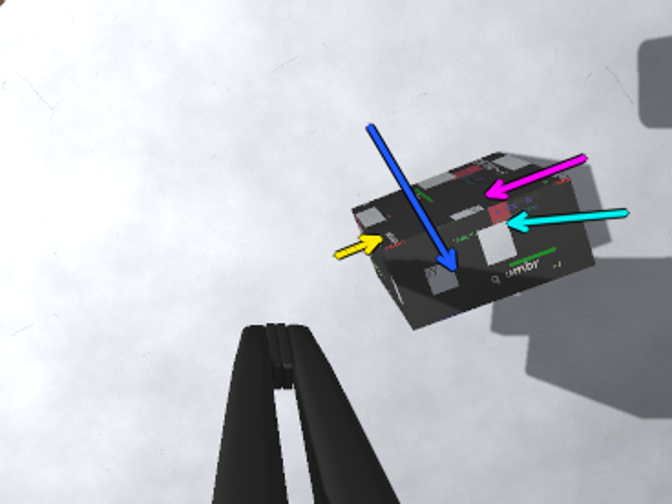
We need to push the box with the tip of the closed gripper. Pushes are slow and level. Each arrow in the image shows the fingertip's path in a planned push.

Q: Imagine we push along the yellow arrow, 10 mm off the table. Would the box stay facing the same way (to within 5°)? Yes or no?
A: Yes
